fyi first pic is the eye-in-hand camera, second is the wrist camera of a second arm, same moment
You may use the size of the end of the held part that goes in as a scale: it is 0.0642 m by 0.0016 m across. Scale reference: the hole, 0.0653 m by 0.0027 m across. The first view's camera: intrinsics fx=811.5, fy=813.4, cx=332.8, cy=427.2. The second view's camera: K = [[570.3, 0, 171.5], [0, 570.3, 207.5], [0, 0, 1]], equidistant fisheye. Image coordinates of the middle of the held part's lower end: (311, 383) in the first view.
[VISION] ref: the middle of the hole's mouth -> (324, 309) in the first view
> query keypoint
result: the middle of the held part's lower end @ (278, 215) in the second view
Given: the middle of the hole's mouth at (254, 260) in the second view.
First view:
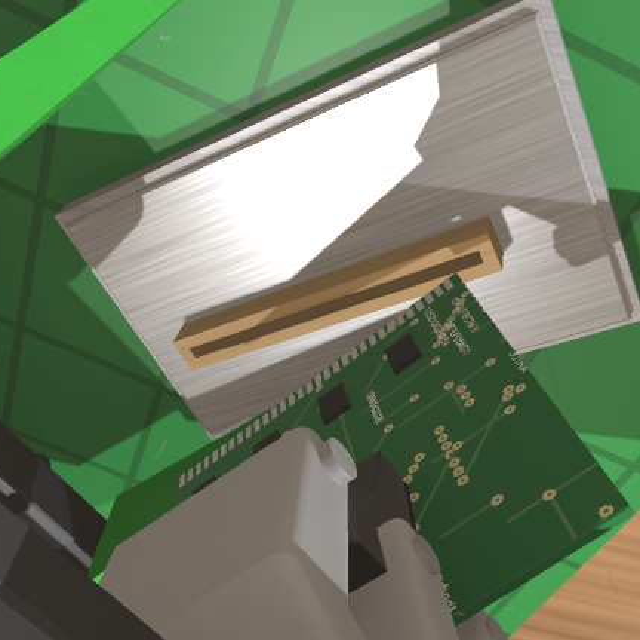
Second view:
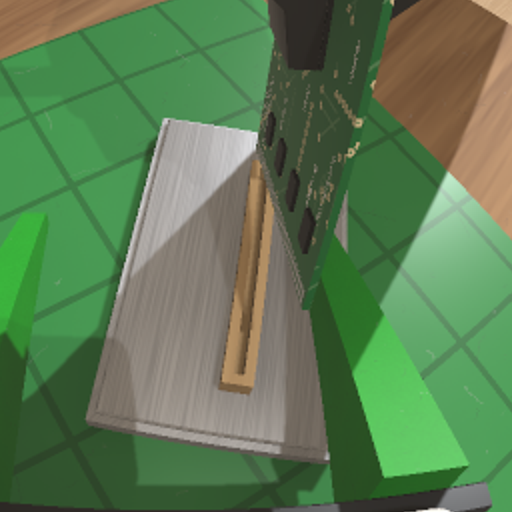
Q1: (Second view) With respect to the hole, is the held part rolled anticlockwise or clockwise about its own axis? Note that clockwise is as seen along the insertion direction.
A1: anticlockwise
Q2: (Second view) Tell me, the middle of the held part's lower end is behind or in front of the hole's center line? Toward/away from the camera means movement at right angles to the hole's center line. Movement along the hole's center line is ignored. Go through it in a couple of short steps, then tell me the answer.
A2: The second view: leading end at (278, 215), hole at (254, 260)
The first view: leading end at (311, 383), hole at (324, 309)
Let g be the gap along the axis, d the offset away from the second view's camera, and s the offset to the right in the second view
s ≈ 2.4 mm
In the second view it looks 12.1 mm out along the axis: 0.51 g + 0.86 d - 0.01 s = 12.1
In the first view it looks 13.3 mm out along the axis: 0.56 g - 0.47 d + 0.68 s = 13.3
Solving: g = 21.8 mm, d = 1.2 mm
Answer: behind
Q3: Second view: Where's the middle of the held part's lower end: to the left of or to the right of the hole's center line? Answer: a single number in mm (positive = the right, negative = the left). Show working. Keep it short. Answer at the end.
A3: Leading end at (278, 215), hole at (254, 260)
Gap along the axis ≈ 21.9 mm
Pushed straight in, it lands at (263, 260)
Its miss has a component of 9.0 px to the right
Scale that way ≈ 3.67 px/mm
Offset = 9.0 / 3.67 = 2.5 mm
Answer: 2.5
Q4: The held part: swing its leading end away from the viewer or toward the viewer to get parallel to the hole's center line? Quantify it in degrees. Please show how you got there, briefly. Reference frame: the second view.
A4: If it were straight, the held part would be seen about 36° from end-on
It's seen about 56° from end-on
Its back end leans 56 - 36 = 20° away from the viewer, so its leading end points toward the viewer
Answer: away, 20°
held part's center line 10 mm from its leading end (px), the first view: (317, 411)
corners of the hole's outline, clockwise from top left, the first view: (189, 348), (478, 250), (483, 263), (196, 358)
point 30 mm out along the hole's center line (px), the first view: (291, 401)
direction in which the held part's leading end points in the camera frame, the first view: [-0.13, -0.51, 0.85]
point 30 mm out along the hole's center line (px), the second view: (273, 195)
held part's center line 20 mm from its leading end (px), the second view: (294, 142)
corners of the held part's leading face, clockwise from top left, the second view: (256, 151), (261, 151), (308, 306), (300, 306)
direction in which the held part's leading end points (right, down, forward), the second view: [-0.08, 0.82, 0.57]
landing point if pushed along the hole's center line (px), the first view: (333, 318)
